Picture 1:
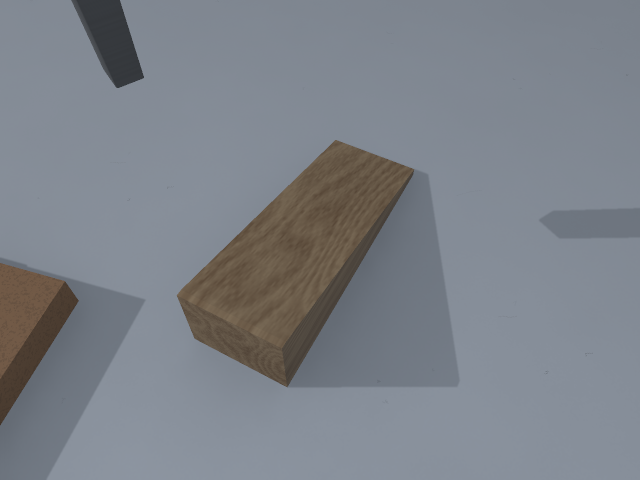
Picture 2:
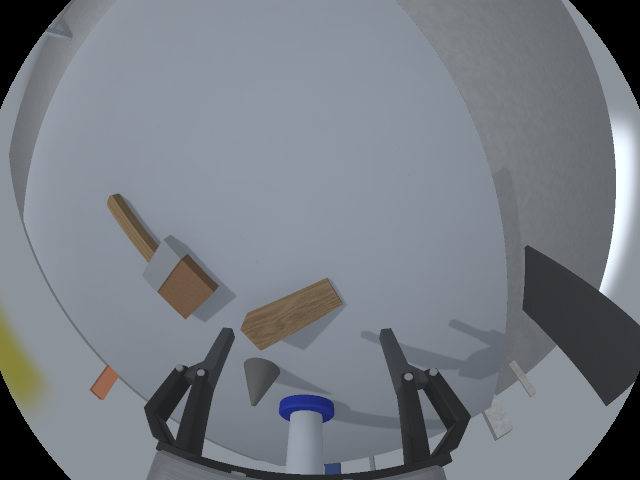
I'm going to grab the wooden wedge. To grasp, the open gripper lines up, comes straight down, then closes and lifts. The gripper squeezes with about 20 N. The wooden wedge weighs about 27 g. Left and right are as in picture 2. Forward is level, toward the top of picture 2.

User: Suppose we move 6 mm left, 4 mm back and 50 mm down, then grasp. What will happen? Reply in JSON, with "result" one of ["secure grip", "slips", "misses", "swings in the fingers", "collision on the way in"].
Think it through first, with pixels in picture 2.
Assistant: Open fingertips: (246, 297) and (359, 297)
Their height above the table: 19 mm
Way in: clear.
Between the pads: nothing. They close 8 mm short of it.
Answer: {"result": "misses"}
